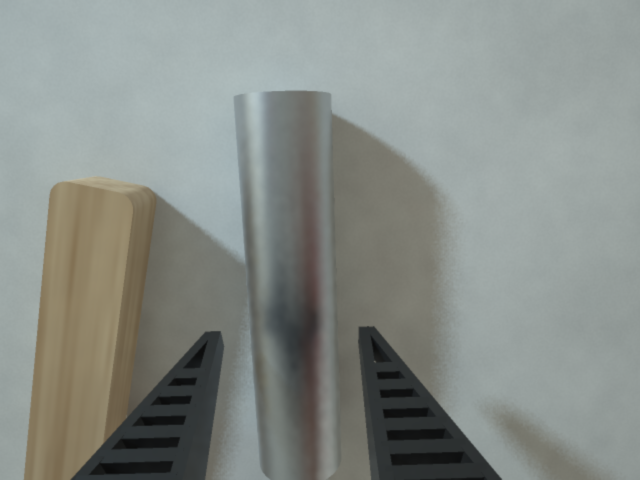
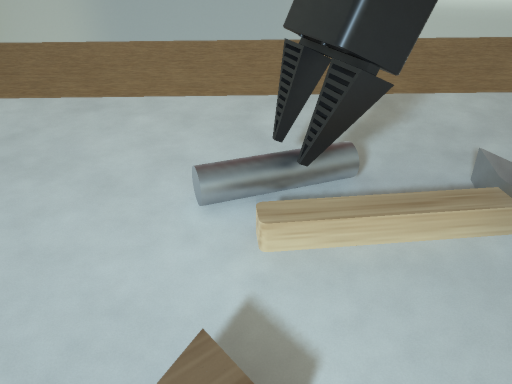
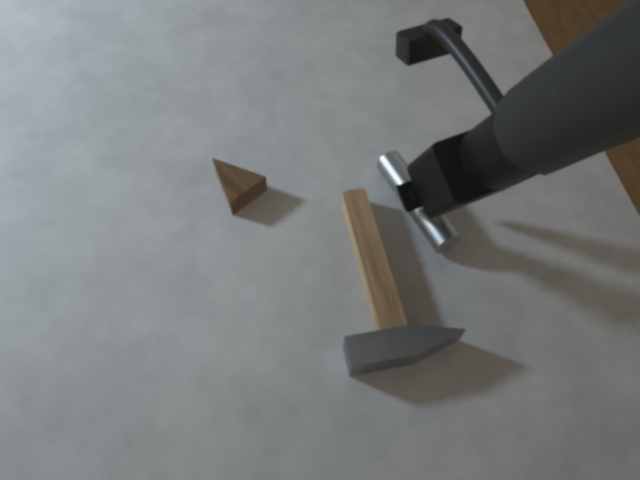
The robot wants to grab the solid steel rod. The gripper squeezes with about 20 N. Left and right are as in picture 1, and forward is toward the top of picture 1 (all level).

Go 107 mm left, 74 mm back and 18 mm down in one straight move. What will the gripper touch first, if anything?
The solid steel rod
